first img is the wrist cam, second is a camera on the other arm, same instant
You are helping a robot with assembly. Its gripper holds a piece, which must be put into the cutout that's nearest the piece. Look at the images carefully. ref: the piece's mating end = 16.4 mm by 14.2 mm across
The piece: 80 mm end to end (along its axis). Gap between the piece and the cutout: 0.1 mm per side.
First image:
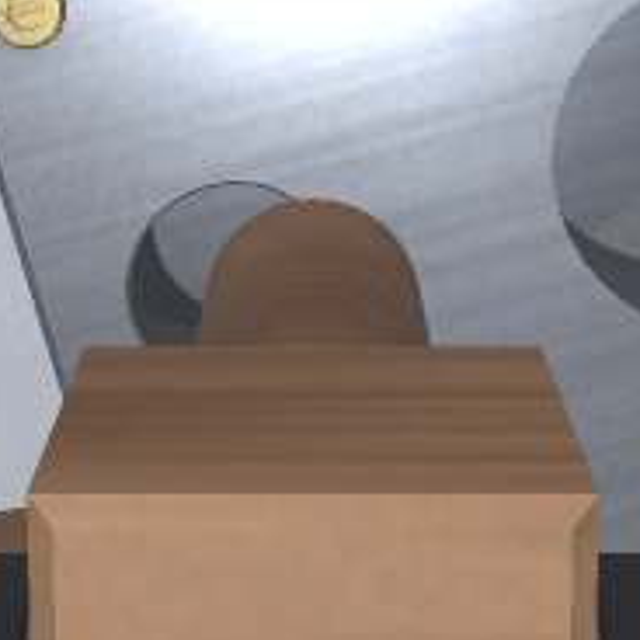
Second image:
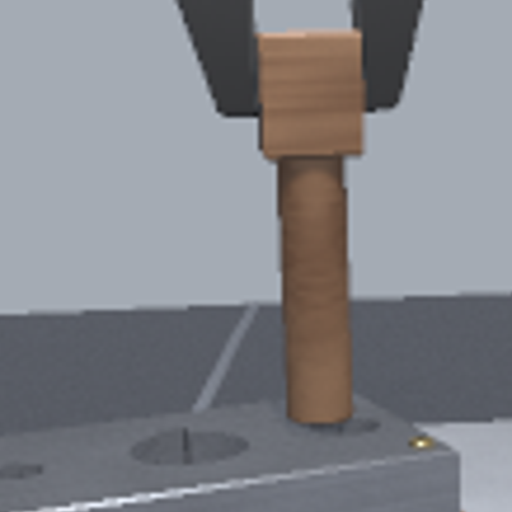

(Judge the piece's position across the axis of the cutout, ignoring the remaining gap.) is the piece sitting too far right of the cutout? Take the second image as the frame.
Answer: no
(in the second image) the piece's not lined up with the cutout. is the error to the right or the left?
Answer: to the left
